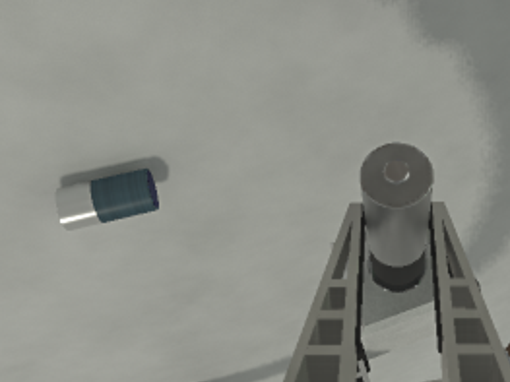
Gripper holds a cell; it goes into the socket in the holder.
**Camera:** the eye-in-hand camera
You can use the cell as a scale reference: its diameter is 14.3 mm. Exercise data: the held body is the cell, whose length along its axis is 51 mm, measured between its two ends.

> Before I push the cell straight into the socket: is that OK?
Yes. It's lined up and straight, so slide it straight in.
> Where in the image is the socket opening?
(397, 263)
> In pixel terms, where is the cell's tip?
(397, 259)
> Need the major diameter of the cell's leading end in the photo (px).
53 px
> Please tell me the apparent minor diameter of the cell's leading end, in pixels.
51 px
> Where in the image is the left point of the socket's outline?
(369, 263)
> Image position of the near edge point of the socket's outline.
(398, 290)
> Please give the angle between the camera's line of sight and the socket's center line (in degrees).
19°
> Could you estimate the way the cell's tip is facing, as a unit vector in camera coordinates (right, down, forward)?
[0.02, 0.47, 0.88]
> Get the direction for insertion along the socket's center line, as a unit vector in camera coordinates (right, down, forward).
[0.02, 0.47, 0.88]
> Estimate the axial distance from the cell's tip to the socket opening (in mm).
2.8 mm
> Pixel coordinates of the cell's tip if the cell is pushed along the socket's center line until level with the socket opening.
(397, 262)
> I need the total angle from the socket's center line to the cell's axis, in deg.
0°
